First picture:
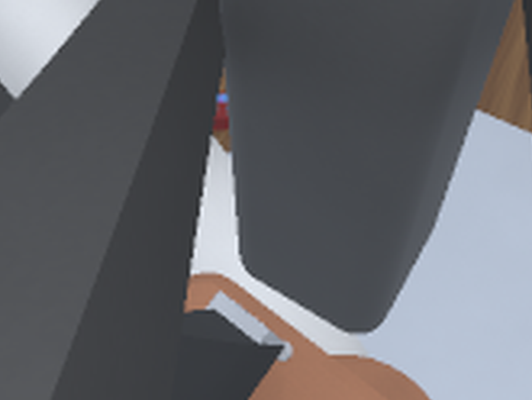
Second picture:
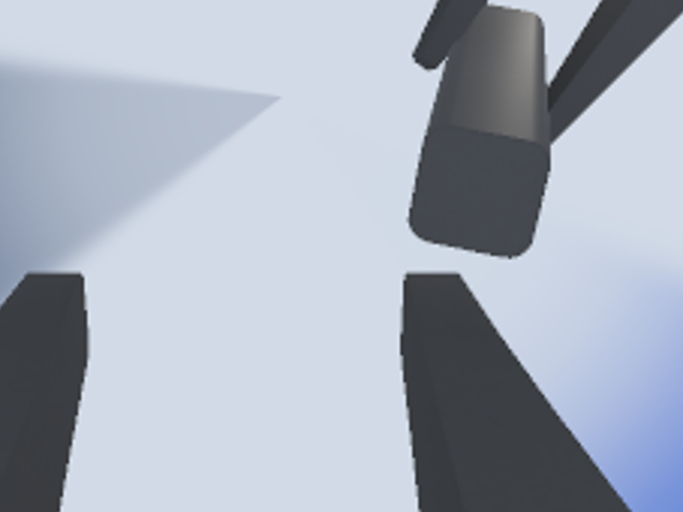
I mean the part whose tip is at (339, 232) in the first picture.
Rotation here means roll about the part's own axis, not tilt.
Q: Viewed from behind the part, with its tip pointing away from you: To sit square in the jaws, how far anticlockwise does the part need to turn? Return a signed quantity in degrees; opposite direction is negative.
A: 28
